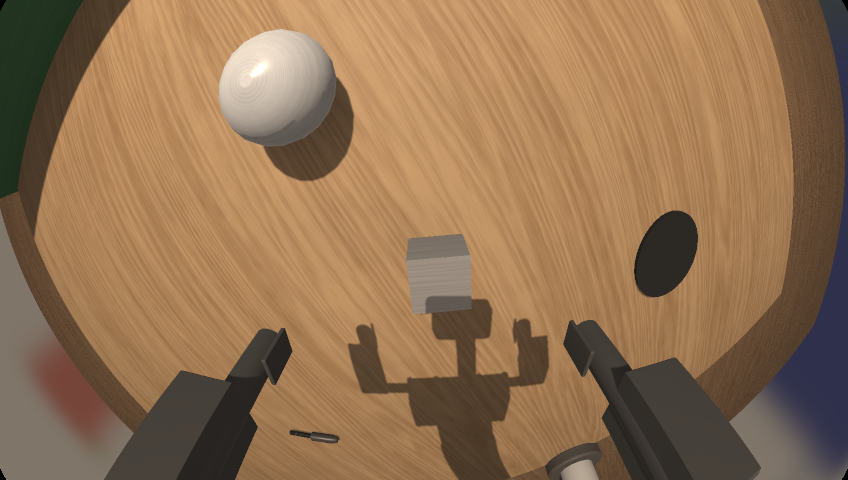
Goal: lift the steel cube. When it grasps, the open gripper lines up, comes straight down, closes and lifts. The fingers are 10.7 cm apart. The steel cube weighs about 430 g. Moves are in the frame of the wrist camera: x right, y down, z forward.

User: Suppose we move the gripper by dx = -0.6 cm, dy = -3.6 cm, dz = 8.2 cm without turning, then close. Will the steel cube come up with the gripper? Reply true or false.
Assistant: false

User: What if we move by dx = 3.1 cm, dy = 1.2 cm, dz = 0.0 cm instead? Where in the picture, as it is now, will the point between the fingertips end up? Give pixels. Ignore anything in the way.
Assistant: (508, 370)

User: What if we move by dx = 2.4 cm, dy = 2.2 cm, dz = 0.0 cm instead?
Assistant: (490, 392)

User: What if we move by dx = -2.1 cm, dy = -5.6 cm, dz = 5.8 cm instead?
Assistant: (388, 206)

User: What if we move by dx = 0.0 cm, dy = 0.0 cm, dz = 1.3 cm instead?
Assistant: (427, 332)

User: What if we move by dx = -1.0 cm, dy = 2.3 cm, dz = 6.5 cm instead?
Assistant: (409, 342)

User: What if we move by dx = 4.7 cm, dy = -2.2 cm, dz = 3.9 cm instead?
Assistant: (521, 270)

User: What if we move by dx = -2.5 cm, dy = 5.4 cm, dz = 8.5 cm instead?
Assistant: (389, 373)

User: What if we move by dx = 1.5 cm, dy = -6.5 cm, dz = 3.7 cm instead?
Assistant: (457, 180)
